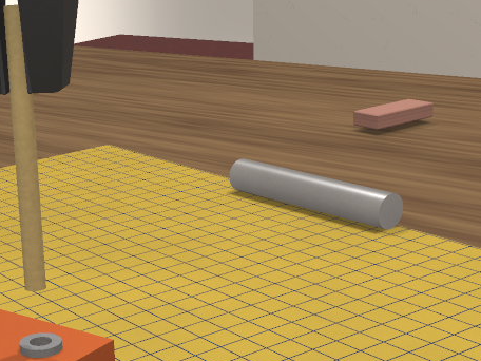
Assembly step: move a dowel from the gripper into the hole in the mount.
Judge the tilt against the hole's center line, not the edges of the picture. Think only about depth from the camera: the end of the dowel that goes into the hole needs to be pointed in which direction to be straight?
Away from the camera
